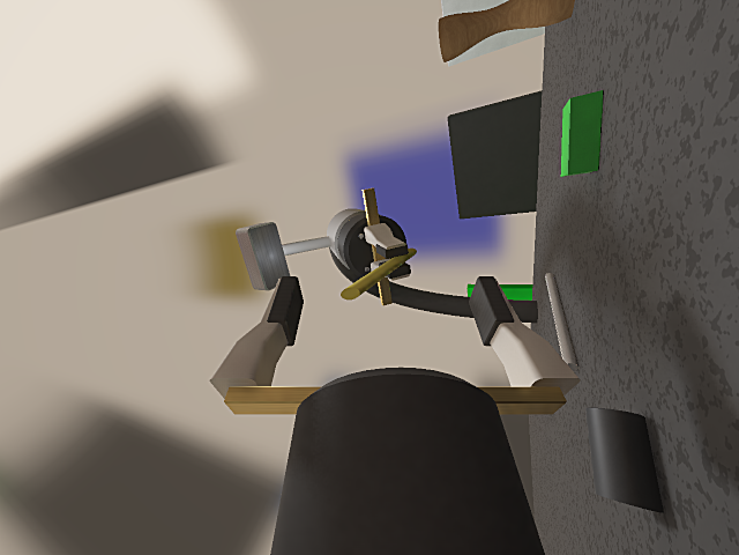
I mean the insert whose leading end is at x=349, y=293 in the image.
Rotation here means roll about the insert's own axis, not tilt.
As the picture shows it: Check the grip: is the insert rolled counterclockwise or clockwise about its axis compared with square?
Counterclockwise
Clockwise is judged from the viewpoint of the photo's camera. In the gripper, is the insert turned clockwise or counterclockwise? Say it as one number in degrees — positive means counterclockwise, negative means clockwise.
16
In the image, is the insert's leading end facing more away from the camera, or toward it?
Toward
